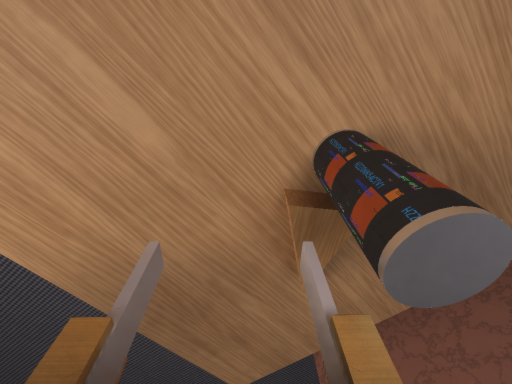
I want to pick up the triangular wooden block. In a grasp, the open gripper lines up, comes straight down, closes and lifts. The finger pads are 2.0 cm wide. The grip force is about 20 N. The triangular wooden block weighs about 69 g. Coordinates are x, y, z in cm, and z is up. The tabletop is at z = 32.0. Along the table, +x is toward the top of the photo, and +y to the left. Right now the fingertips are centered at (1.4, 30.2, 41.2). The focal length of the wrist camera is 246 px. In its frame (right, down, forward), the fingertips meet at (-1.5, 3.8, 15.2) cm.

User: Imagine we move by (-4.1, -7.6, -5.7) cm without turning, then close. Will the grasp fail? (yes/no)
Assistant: yes

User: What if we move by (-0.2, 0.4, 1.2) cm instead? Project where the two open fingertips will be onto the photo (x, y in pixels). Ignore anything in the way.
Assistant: (148, 270) and (297, 270)

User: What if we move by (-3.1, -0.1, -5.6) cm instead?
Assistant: (189, 238) and (287, 238)
